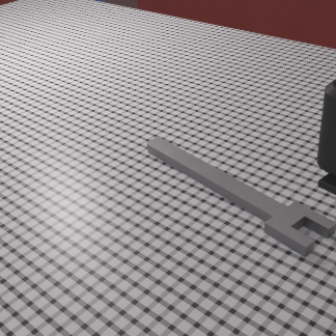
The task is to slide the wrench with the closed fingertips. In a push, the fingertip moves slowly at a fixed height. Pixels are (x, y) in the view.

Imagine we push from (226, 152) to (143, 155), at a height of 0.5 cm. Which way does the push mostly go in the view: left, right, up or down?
left

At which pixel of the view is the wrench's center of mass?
(231, 188)

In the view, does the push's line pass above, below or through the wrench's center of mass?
Above it

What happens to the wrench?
It slides, and turns counterclockwise by about 15° (seen from above).
